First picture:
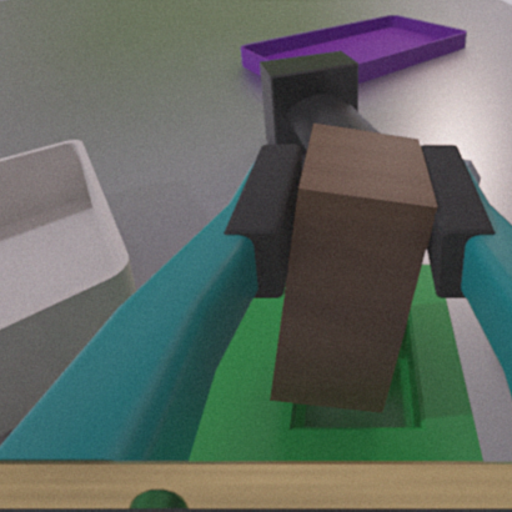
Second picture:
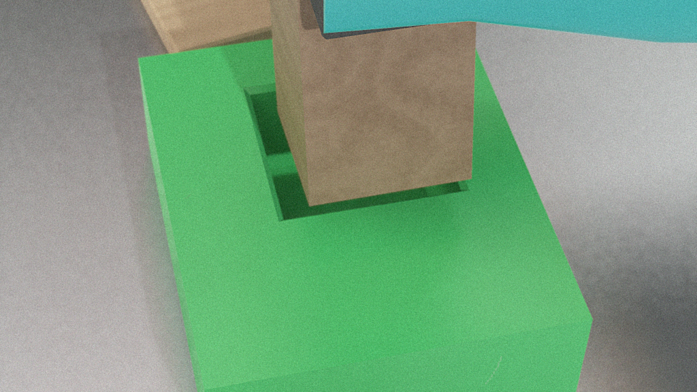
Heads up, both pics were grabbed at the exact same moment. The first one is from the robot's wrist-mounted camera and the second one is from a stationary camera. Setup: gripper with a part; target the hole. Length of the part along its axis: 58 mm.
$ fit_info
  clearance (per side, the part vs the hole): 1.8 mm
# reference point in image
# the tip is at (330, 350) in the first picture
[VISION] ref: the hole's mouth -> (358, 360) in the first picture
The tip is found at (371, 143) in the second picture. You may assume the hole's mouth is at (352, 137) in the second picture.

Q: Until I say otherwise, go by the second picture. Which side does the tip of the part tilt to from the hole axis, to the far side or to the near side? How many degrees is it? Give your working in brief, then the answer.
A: Tip at (371, 143)
10 mm back along its center line: (370, 93)
If it were straight, that would be at (373, 99)
The difference has a component of 6.7 px to the far side
At about 4.37 px/mm, that's 6.7 / 4.37 = 1.5 mm
Its top leans asin(1.5 / 10) = 9° that way, so its tip points to the near side
Final answer: near side, 9°
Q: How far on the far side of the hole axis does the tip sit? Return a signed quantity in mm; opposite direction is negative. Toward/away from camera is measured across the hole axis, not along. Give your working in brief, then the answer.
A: The second picture: tip at (371, 143), hole at (352, 137)
The first picture: tip at (330, 350), hole at (358, 360)
Let g be the gap along the axis, d the offset away from the second picture's camera, and s the offset to the right in the second picture
s ≈ 3.2 mm
In the second picture it looks -1.0 mm out along the axis: 0.7 g + 0.71 d - 0.01 s = -1.0
In the first picture it looks -7.3 mm across the axis (right is positive): 0.97 d - 0.26 s = -7.3
Solving: g = 5.4 mm, d = -6.7 mm
Final answer: -6.7
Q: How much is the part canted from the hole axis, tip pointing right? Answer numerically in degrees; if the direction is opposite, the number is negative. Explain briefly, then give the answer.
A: Tip at (371, 143)
10 mm back along its center line: (370, 93)
If it were straight, that would be at (373, 99)
The difference has a component of 3.0 px left
At about 6.29 px/mm, that's 3.0 / 6.29 = 0.5 mm
Its top leans asin(0.5 / 10) = 3° that way, so its tip points right
Final answer: 3
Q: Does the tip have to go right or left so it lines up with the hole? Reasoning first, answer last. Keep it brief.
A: Tip at (371, 143), hole at (352, 137)
Gap along the axis ≈ 5.4 mm
Pushed straight in, it lands at (370, 166)
Its miss has a component of 18.8 px right
Scale that way ≈ 5.95 px/mm
Offset = 18.8 / 5.95 = 3.2 mm
Final answer: left
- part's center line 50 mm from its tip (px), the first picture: (361, 189)
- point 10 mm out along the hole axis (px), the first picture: (358, 333)
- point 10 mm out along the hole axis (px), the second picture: (353, 94)
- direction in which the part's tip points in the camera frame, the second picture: [0.03, 0.78, 0.63]
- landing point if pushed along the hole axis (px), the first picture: (330, 365)
